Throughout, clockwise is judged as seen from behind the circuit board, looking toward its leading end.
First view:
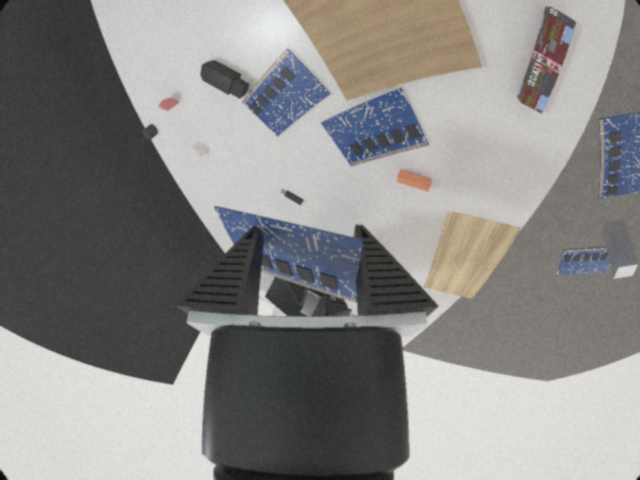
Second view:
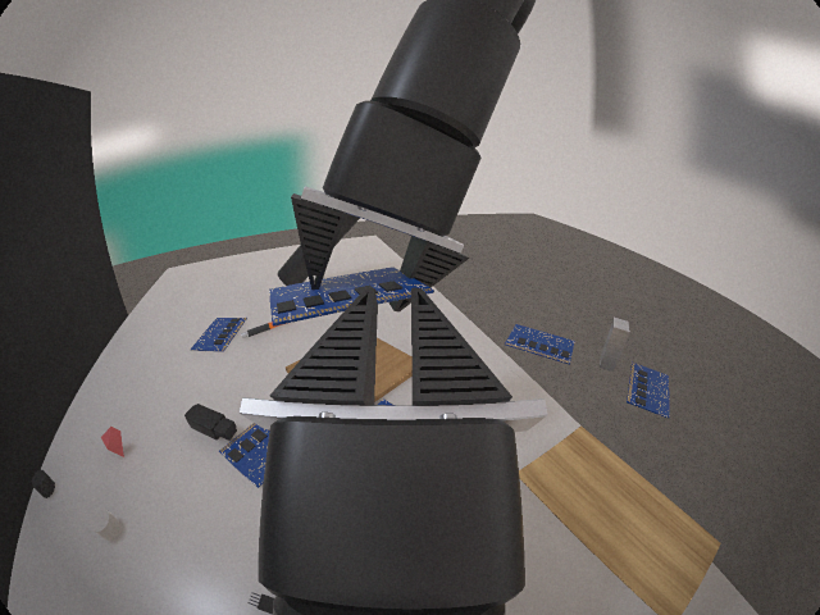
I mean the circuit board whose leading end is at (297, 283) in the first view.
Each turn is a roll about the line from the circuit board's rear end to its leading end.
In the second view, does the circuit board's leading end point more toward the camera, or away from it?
toward

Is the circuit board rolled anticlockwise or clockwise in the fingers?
clockwise
